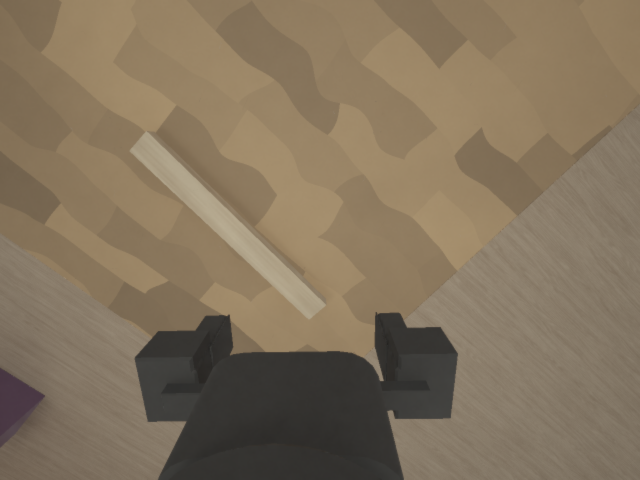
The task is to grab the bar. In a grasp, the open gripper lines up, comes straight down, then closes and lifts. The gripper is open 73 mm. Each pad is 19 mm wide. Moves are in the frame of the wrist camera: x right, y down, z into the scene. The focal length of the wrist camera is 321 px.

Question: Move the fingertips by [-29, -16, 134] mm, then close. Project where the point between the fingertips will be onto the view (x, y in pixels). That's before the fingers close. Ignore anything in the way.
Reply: [279, 272]

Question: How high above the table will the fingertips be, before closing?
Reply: 6 mm

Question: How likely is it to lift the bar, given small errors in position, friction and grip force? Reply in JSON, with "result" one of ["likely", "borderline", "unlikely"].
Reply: {"result": "likely"}
